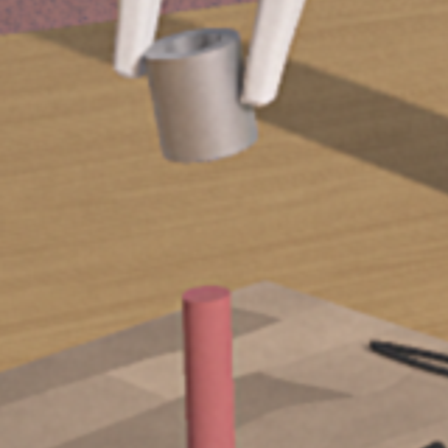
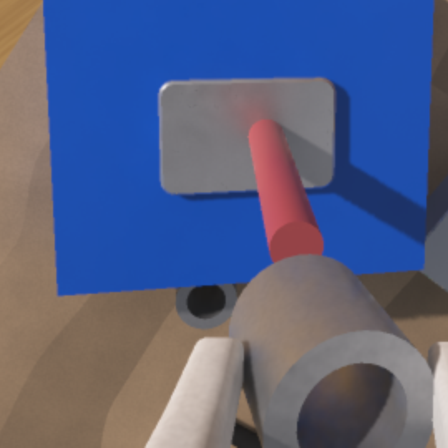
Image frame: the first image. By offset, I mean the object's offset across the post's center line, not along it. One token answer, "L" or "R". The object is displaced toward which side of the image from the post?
R

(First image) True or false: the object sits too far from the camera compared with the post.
False

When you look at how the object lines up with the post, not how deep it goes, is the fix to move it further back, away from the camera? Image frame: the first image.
Yes

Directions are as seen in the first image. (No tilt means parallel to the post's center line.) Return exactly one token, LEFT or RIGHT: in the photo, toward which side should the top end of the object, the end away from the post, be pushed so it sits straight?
RIGHT

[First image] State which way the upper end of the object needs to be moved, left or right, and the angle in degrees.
Right, 8 degrees
